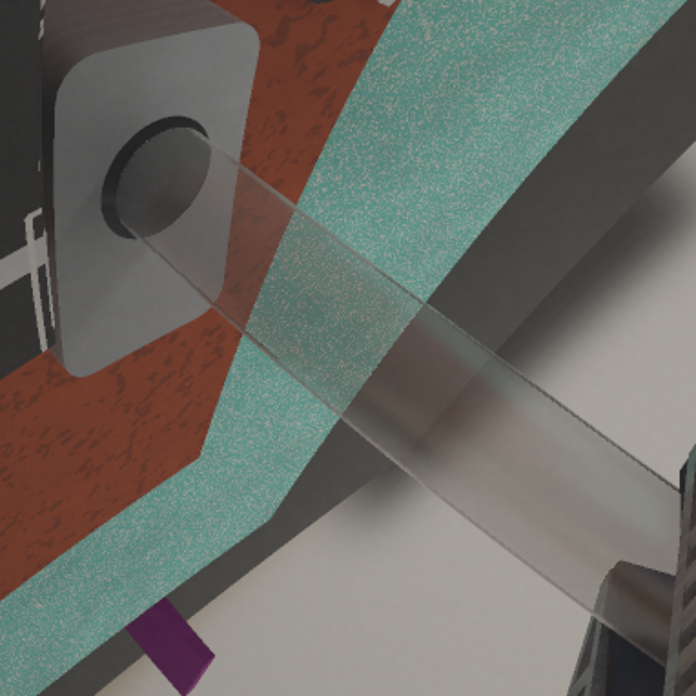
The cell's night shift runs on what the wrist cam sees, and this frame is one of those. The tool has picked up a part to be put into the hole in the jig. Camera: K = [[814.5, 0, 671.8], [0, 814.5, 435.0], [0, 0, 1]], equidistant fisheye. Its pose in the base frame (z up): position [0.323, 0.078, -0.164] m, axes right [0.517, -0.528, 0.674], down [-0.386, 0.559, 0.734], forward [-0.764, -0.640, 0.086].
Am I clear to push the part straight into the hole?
Yes. It's lined up and straight, so slide it straight in.
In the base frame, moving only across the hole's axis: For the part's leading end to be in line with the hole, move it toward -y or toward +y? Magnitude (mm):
+y, 0.4 mm
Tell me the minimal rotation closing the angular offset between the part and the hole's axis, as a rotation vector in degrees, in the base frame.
[0, 0, 0]
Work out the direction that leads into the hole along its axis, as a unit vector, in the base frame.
[-0.25, 0.05, -0.97]
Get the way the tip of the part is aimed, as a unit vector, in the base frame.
[-0.25, 0.05, -0.97]
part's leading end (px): [160, 178]
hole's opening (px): [157, 178]
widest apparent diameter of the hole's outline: 139 px
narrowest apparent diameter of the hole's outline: 89 px
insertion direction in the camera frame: [-0.81, -0.58, 0.07]
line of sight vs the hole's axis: 46°
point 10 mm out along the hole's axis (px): [198, 214]
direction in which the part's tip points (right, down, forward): [-0.81, -0.58, 0.07]
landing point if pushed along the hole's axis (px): [159, 177]
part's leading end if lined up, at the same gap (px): [158, 179]
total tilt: 0°
